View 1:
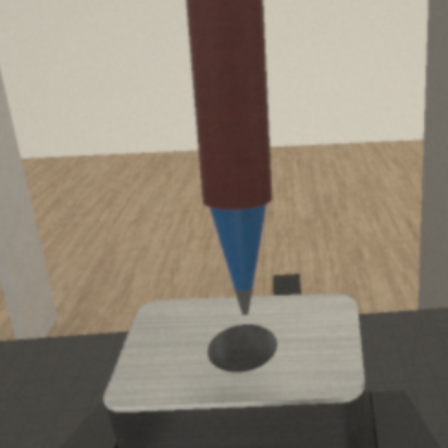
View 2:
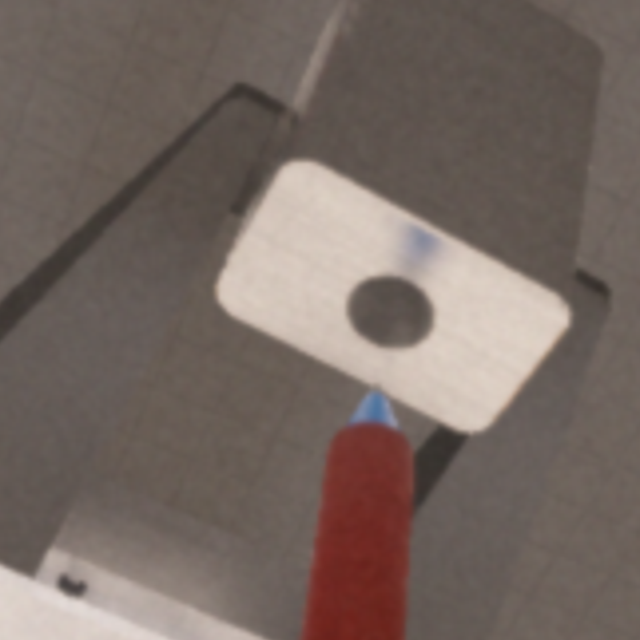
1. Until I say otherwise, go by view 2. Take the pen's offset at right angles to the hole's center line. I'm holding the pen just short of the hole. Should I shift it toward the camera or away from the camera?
I should shift it toward the camera.

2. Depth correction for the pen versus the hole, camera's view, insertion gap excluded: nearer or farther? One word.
nearer

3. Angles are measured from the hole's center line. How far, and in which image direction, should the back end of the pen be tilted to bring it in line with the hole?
4° to the left

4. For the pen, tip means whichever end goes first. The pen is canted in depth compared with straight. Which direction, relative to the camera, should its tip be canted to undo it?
Toward the camera

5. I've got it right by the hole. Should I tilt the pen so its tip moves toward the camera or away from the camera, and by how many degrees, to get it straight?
Tip toward the camera, 13°
